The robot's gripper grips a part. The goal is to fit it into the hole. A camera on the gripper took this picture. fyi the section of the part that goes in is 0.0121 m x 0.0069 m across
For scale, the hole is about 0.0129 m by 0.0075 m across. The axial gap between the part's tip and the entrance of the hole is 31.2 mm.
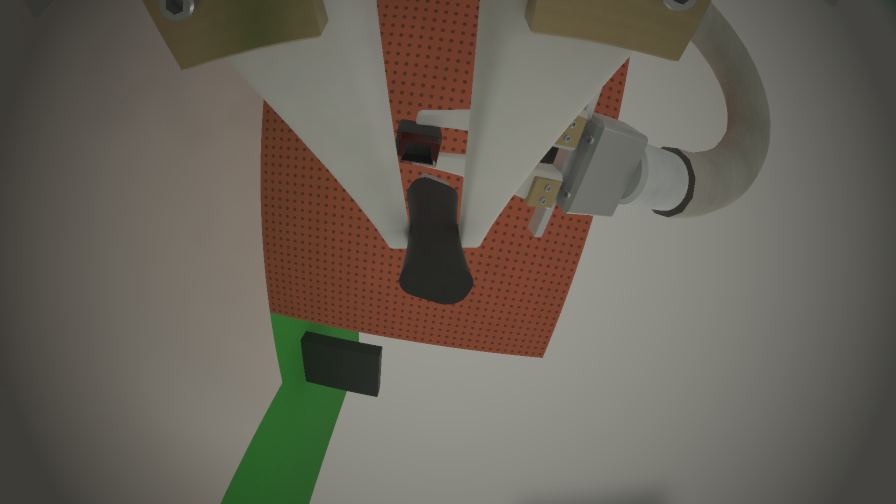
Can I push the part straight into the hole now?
Not yet. Tilt the part's rear end 2° away from the camera, pivoting on its leading end. Roll it 13° counterclockwise, as seen from its rear end. Move the part 4.3 mm left and 1.5 mm away from the camera. Then guide it straight in.
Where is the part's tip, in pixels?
(432, 185)
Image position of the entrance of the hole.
(418, 153)
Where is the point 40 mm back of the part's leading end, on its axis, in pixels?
(435, 264)
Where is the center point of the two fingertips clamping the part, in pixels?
(434, 239)
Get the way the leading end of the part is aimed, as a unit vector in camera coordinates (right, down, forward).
[-0.06, -0.61, 0.79]
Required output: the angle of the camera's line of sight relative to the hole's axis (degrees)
23°
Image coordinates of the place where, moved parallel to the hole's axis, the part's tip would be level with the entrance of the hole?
(428, 149)
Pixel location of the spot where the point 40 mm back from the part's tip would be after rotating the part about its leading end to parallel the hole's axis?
(440, 269)
